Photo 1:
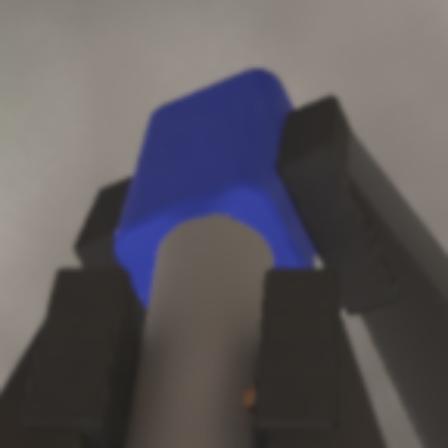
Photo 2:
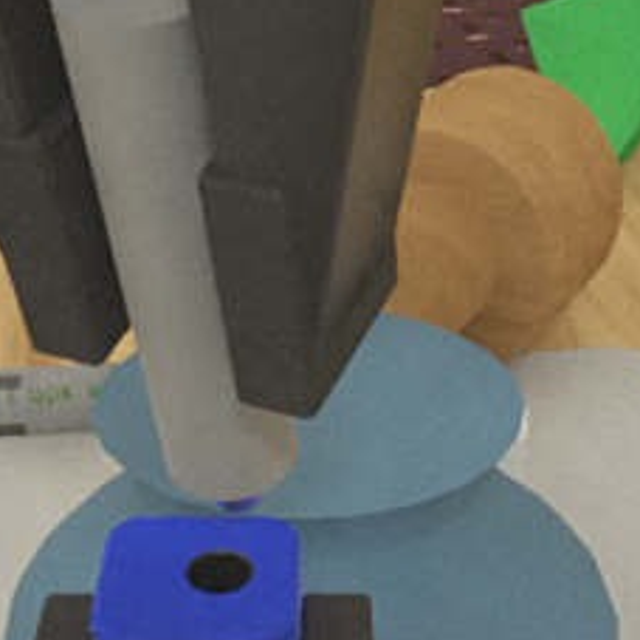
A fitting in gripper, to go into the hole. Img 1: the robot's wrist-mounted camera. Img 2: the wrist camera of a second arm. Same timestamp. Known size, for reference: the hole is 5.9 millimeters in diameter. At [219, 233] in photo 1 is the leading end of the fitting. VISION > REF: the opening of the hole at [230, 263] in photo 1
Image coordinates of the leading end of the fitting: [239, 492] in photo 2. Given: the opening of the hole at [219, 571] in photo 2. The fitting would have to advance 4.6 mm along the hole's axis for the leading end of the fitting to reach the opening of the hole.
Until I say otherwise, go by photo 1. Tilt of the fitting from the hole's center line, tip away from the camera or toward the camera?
toward
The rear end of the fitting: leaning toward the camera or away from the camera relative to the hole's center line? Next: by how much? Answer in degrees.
9° away
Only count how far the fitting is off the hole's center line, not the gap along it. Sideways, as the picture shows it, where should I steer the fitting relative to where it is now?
Further right
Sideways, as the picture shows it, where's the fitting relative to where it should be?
Too far left
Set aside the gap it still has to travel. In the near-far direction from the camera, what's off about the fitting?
It's too near the camera.
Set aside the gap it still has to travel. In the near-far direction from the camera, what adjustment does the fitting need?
Move it farther from the camera.
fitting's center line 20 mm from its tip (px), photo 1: [204, 359]
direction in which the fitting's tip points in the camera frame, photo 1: [0.03, -0.64, 0.76]
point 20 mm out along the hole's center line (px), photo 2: [203, 388]
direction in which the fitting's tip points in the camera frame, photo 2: [0.07, 0.62, 0.78]
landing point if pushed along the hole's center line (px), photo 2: [242, 530]
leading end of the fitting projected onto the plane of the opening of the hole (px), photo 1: [222, 213]
